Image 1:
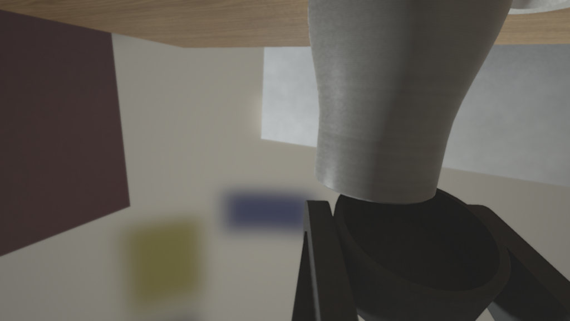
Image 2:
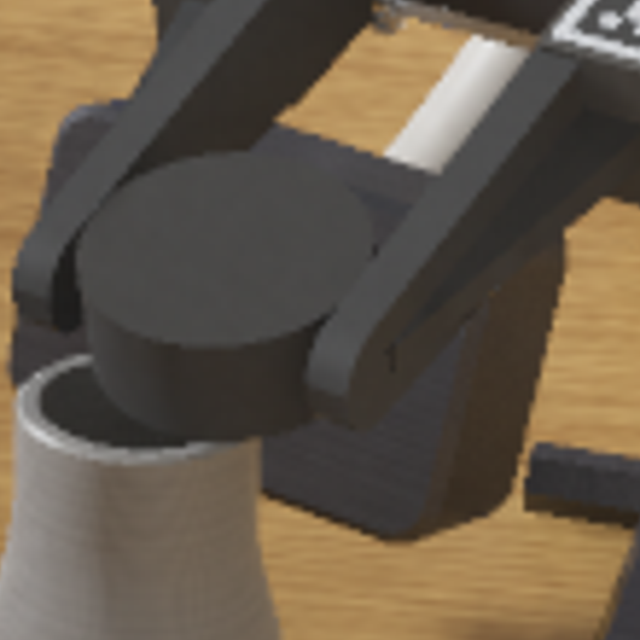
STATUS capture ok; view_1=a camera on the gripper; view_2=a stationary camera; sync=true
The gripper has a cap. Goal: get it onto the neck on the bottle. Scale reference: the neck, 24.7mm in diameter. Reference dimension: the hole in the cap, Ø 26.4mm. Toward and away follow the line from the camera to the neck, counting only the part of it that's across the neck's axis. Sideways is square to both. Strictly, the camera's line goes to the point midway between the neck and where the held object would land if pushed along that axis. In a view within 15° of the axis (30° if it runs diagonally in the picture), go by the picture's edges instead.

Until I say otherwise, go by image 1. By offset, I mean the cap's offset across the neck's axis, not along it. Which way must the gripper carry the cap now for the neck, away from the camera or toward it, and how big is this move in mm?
Away from the camera, 6.3 mm.
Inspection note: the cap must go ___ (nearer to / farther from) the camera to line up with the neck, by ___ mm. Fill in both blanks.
Farther from, 6.3 mm
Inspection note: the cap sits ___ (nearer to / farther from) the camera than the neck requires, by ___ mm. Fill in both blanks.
Nearer to, 6.3 mm
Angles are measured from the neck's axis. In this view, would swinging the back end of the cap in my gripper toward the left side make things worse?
Yes
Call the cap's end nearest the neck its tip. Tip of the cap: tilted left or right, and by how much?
Right by 6°
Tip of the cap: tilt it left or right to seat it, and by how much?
Left by 6°
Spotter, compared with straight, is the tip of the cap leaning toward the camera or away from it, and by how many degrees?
Toward the camera, 16°
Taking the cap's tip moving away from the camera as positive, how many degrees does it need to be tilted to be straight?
16°
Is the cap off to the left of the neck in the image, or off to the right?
It's off to the right.
